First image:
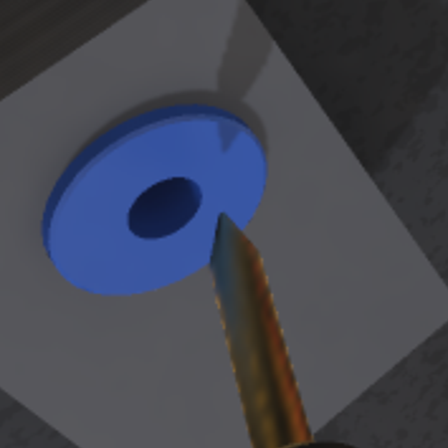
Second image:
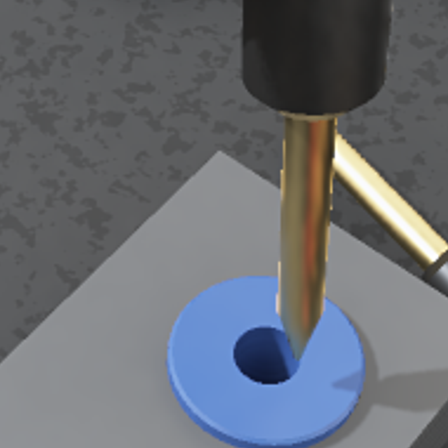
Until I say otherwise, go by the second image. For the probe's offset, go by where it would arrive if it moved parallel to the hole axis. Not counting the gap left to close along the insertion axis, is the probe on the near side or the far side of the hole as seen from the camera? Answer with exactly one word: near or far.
near

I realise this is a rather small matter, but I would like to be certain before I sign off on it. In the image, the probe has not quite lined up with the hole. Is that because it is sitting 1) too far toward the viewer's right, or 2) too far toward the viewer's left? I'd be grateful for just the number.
1

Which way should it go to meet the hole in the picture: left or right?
Left

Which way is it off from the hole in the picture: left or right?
Right

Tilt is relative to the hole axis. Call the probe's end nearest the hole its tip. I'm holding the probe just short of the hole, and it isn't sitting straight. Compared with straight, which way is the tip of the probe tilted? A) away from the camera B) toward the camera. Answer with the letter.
B

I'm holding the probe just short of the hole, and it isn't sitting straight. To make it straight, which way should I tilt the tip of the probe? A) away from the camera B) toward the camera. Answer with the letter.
A

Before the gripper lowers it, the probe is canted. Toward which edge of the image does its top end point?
Left

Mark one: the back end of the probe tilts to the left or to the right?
left
